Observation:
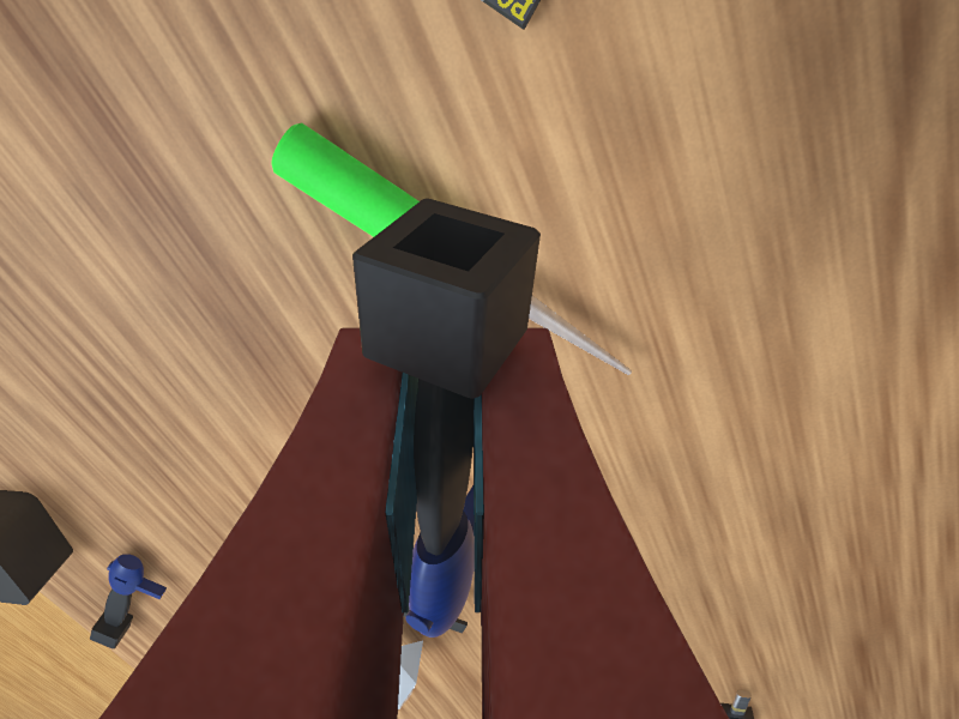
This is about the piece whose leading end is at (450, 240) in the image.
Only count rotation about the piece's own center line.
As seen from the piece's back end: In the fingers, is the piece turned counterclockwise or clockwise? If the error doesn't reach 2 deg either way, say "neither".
counterclockwise
